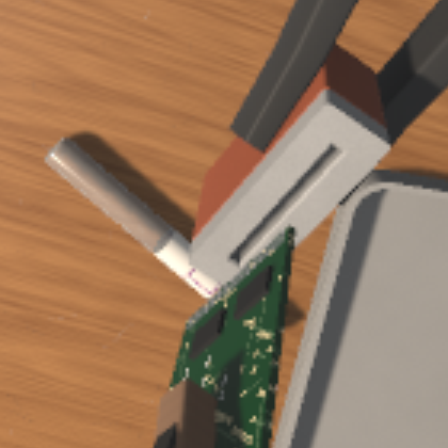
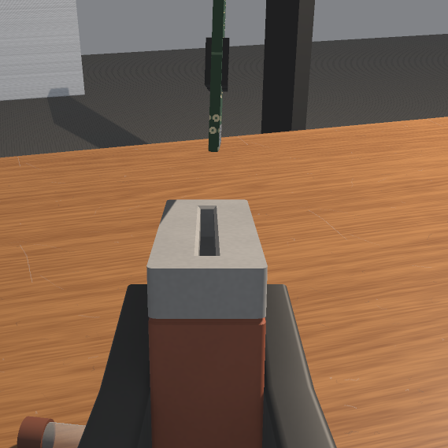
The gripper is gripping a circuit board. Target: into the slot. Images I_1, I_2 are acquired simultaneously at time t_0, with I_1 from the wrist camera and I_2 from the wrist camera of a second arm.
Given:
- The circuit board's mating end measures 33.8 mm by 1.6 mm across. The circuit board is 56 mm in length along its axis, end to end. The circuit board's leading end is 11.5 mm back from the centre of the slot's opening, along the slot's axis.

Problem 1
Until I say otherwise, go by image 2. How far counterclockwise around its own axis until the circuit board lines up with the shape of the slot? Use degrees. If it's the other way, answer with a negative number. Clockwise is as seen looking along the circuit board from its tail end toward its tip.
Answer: 2
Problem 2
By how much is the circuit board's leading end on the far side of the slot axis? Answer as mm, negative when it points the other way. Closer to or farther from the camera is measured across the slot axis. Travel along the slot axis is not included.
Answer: 12.5
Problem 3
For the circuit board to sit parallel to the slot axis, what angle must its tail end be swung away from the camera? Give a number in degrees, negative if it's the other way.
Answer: -4
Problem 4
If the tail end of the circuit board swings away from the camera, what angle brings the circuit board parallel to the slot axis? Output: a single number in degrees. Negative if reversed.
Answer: -4
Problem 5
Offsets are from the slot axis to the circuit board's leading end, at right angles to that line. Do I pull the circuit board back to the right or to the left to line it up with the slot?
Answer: left
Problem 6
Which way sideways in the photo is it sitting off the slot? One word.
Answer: right
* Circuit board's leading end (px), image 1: (238, 276)
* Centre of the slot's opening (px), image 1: (283, 208)
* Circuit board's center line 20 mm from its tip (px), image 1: (224, 347)
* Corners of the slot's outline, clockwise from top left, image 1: (332, 145), (343, 152), (238, 265), (229, 259)
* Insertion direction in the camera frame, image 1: [0.11, -0.49, 0.87]
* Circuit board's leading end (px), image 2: (215, 147)
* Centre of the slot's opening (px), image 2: (207, 226)
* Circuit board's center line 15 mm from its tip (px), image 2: (218, 58)
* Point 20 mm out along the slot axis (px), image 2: (207, 101)
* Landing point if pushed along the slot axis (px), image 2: (215, 211)
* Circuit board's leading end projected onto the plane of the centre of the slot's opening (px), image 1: (242, 243)
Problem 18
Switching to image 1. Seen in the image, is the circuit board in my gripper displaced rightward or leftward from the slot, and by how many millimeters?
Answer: Leftward, 8.1 mm
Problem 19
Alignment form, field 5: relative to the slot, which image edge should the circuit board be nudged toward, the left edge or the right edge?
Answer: Right edge
